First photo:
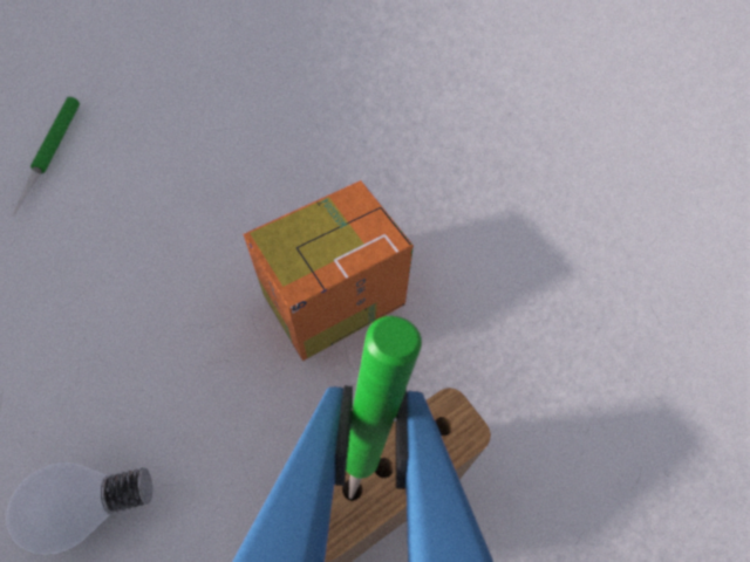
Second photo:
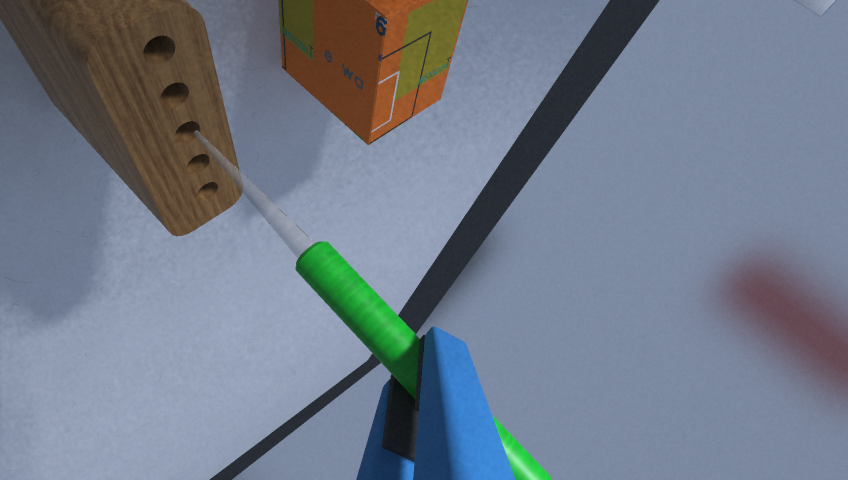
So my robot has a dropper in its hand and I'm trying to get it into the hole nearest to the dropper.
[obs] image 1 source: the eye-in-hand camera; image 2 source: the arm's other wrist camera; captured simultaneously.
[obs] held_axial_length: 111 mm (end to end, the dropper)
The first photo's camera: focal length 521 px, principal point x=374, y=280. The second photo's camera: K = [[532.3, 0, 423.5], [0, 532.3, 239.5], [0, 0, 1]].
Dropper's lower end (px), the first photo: x=350, y=496
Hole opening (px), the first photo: x=352, y=489
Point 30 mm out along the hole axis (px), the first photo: x=350, y=473
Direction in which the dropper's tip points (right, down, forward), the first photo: [-0.10, 0.58, 0.81]
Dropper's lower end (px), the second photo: x=195, y=132
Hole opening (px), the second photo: x=174, y=95
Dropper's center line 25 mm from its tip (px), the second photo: x=264, y=205
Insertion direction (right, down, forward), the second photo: [-0.71, -0.66, 0.25]
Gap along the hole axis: 15.2 mm
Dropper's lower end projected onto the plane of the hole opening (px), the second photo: x=157, y=94
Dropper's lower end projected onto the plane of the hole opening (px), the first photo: x=351, y=503
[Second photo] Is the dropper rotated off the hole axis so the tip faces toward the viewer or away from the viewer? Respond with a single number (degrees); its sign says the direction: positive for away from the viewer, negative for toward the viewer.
-6.3
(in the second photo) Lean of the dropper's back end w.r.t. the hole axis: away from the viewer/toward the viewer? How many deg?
6.3° away
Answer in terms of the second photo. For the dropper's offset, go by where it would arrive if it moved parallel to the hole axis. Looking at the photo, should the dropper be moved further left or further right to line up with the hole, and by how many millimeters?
Further right, 2.7 mm
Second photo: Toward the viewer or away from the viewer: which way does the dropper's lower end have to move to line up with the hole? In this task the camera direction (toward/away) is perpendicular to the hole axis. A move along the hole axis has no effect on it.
Away
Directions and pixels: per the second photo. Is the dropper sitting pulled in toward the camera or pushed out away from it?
Pulled in toward the camera, 3.9 mm.
